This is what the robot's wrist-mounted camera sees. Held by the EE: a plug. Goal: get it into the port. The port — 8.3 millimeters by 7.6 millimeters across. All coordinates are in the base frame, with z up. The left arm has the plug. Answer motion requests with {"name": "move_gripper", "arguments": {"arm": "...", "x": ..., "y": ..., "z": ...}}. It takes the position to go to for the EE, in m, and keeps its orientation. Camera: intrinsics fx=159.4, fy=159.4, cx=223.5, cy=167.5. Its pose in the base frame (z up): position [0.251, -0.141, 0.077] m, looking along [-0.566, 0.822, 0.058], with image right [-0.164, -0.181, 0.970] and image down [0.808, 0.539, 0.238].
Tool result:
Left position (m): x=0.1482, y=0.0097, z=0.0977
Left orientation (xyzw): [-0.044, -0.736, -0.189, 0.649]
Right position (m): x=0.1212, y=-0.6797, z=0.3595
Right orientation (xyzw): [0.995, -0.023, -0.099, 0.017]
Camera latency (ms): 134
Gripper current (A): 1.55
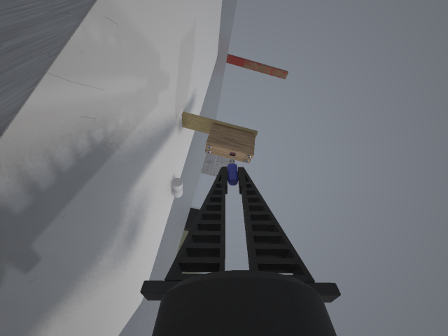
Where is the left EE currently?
x=0.1482, y=0.0097, z=0.0977
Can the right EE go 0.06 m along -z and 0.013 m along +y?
{"name": "move_gripper", "arguments": {"arm": "right", "x": 0.1212, "y": -0.6667, "z": 0.2995}}
